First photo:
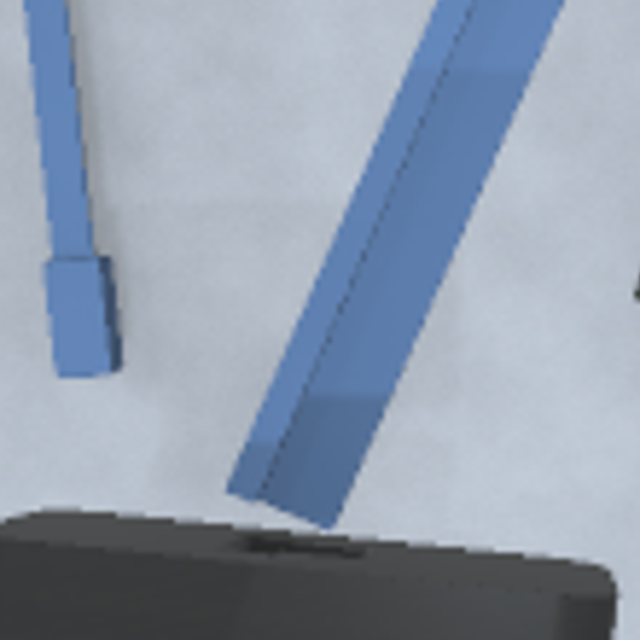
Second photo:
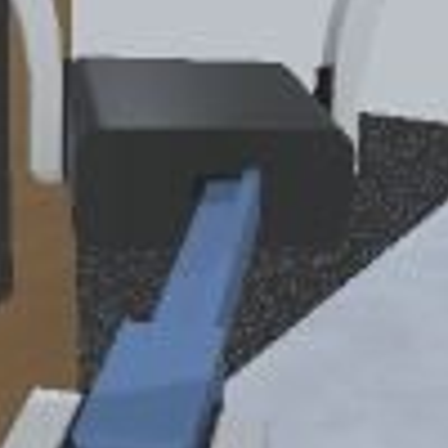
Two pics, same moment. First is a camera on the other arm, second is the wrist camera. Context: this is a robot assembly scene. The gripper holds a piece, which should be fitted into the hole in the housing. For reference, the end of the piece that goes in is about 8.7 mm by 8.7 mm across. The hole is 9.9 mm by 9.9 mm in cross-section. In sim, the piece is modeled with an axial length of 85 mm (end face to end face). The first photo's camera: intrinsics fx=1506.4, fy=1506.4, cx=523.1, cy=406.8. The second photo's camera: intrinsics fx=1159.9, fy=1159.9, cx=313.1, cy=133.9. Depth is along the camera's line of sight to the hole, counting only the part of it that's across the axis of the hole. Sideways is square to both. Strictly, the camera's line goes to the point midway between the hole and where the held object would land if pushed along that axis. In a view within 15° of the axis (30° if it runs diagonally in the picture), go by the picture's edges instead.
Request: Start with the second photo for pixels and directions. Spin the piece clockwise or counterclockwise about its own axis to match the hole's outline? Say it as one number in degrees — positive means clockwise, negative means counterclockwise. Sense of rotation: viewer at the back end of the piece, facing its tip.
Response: 4
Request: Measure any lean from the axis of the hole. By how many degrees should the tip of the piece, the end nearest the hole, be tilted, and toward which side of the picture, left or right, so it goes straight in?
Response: 16° to the left
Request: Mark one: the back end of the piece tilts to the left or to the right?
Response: left
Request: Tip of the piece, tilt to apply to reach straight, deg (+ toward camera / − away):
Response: 9°
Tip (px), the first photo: [282, 507]
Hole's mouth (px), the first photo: [298, 548]
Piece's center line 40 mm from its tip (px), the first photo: [486, 40]
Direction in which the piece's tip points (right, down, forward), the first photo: [-0.40, 0.92, 0.02]
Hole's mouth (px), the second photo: [222, 189]
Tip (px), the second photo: [234, 192]
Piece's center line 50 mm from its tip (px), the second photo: [187, 330]
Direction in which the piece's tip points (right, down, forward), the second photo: [0.06, -0.31, 0.95]
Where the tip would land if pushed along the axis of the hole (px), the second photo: [231, 185]
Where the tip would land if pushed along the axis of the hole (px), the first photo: [278, 547]
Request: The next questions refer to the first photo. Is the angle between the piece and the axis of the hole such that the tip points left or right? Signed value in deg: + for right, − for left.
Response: -18
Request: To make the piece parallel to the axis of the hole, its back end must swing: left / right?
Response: Left
